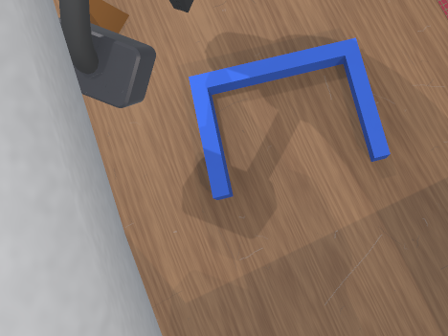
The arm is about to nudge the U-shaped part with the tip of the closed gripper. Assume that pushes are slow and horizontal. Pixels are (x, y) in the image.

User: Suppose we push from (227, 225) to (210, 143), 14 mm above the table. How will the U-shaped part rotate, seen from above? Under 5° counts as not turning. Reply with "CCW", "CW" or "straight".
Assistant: CW
